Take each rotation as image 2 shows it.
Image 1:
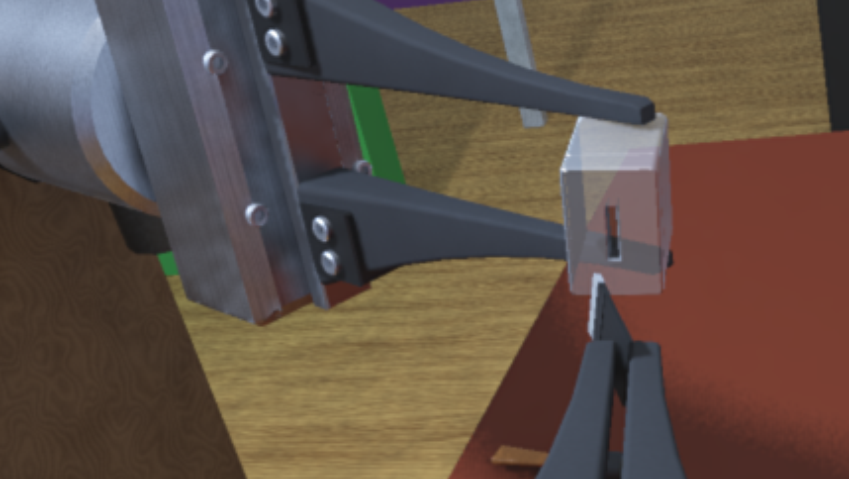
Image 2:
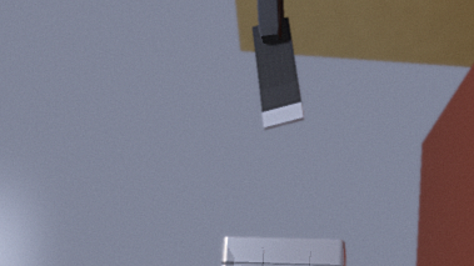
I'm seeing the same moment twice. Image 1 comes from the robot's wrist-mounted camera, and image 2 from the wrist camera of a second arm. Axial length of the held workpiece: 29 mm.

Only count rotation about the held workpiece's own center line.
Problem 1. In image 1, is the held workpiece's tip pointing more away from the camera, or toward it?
away
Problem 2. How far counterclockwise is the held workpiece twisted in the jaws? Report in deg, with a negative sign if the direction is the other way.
5.1
